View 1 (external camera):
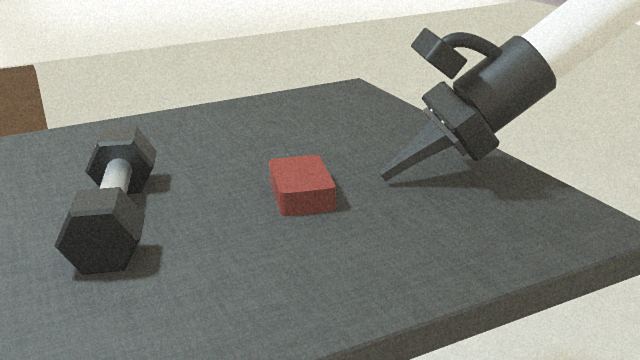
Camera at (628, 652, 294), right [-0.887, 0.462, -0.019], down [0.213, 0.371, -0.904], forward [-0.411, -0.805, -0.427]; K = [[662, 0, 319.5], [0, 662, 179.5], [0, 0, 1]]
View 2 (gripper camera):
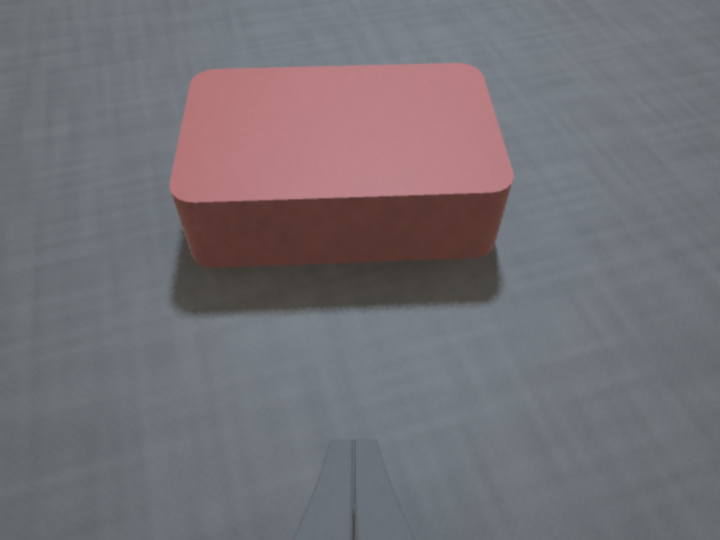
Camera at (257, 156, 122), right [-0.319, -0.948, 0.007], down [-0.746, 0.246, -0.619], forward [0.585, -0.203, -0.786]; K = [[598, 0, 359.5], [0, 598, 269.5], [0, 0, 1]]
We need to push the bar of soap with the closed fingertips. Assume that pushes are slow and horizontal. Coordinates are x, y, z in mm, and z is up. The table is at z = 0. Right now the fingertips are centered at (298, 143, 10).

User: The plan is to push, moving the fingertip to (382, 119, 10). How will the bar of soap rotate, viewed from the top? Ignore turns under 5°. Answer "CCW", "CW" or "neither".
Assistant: neither
